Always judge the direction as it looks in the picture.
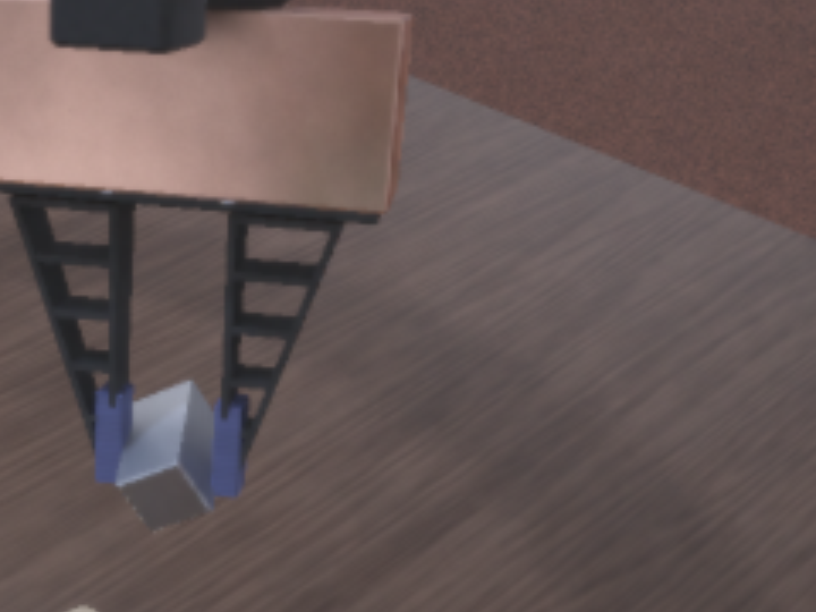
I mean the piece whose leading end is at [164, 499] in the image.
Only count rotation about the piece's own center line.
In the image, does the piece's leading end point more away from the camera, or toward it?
toward
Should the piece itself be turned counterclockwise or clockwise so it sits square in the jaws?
clockwise
